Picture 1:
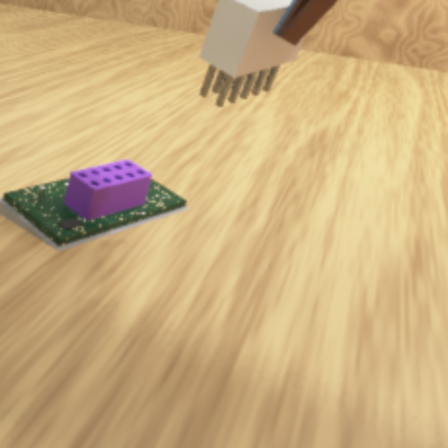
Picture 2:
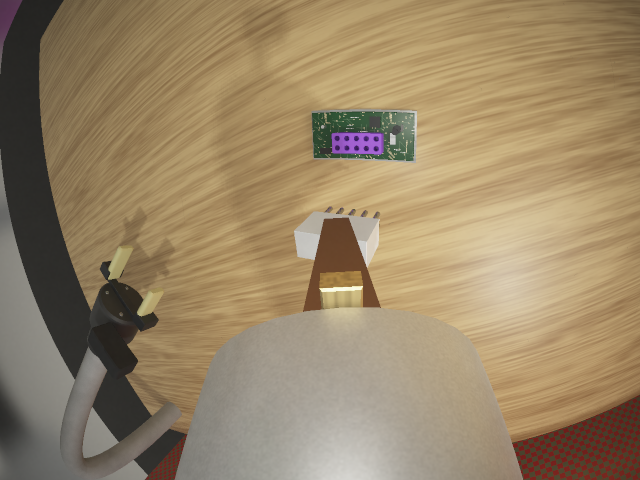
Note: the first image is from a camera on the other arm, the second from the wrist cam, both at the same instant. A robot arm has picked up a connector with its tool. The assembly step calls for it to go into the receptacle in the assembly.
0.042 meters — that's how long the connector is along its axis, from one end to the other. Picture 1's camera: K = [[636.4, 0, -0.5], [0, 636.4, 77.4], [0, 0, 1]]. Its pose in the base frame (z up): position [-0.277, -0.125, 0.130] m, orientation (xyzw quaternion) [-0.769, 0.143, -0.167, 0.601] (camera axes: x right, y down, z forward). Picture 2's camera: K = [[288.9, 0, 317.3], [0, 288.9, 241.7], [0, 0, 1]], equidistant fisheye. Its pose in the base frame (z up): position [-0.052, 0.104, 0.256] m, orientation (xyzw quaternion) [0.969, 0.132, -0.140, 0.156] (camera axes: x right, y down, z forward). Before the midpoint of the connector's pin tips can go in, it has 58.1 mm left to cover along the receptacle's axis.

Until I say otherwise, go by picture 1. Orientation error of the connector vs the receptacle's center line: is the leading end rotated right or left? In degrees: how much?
2° left

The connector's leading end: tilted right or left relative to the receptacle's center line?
left

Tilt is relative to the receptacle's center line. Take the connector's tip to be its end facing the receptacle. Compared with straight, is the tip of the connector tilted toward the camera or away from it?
The tip is tilted 9° away from the camera.

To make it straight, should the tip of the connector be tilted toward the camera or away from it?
The tip should be tilted 9° toward the camera.

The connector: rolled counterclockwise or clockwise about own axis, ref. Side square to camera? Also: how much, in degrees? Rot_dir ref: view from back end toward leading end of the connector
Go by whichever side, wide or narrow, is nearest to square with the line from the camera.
28° clockwise

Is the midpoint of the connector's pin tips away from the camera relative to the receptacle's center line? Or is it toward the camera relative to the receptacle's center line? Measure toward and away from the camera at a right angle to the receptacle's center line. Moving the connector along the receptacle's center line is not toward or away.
toward
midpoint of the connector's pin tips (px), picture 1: (235, 92)
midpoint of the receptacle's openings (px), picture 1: (112, 173)
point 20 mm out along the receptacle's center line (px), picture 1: (122, 135)
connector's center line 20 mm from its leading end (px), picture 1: (251, 49)
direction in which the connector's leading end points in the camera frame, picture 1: [-0.15, 0.87, 0.48]
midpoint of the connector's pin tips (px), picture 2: (353, 216)
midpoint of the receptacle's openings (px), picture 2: (356, 143)
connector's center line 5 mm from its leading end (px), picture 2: (351, 219)
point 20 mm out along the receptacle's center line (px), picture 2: (351, 145)
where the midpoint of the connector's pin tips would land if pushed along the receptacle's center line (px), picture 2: (367, 194)
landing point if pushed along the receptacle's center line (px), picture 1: (197, 215)

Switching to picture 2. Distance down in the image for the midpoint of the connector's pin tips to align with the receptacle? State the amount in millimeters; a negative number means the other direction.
-42.3

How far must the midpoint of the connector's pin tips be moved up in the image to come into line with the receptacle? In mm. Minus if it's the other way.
42.3
